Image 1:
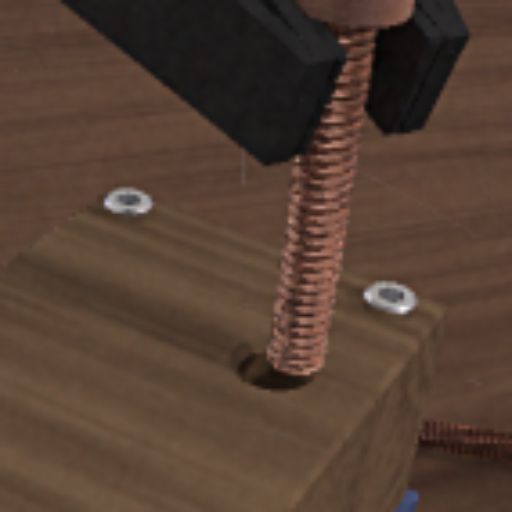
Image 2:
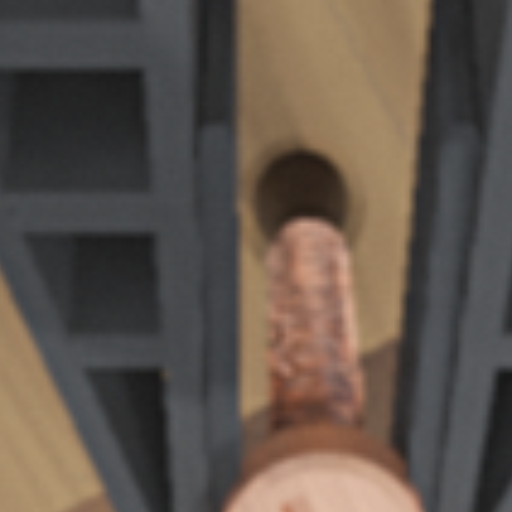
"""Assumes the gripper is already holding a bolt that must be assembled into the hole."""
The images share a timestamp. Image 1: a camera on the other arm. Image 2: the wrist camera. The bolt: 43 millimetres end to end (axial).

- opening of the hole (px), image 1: (273, 363)
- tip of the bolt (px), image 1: (295, 359)
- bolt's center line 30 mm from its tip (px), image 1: (335, 95)
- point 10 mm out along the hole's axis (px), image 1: (284, 283)
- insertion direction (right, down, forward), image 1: [-0.07, 0.84, 0.54]
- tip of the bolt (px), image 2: (307, 263)
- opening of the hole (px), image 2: (301, 208)
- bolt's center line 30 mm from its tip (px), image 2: (317, 451)
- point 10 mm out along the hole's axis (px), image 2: (304, 260)
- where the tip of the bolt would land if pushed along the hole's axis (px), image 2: (306, 251)
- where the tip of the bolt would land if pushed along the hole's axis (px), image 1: (292, 377)
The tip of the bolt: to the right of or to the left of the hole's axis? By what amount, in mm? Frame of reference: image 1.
right, 2.2 mm
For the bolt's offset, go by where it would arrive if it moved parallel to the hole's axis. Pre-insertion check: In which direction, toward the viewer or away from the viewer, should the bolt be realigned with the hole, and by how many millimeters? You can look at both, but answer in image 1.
Away from the viewer, 1.9 mm
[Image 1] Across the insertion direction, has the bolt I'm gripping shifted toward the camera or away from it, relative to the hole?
It has shifted toward the camera.
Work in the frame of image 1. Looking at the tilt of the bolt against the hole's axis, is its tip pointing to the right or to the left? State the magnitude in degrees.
0°
